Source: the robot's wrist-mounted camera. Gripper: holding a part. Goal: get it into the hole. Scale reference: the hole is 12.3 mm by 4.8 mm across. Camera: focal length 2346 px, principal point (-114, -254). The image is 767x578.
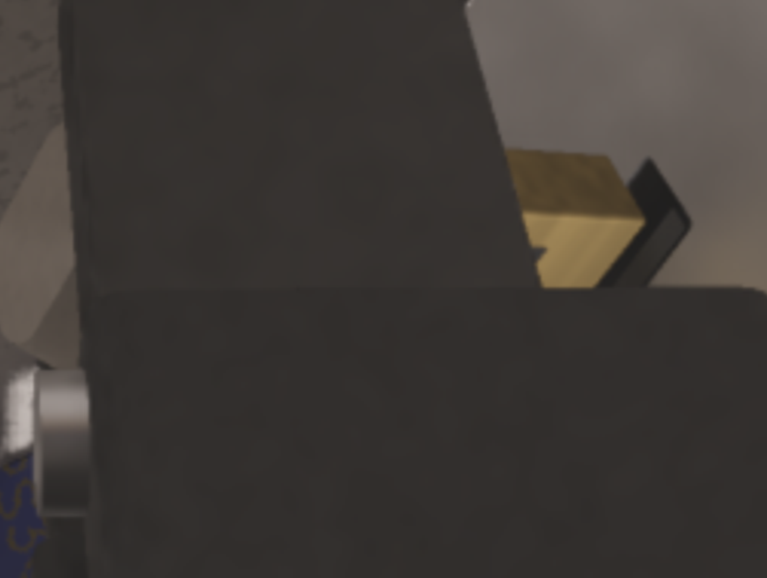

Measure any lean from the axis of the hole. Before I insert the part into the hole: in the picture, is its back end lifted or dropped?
Lifted
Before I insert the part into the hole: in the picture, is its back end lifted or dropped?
Lifted
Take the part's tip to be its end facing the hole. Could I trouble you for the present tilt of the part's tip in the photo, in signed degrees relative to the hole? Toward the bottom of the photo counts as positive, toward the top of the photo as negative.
+4°
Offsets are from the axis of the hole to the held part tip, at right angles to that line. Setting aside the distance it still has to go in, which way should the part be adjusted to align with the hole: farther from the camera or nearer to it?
Farther
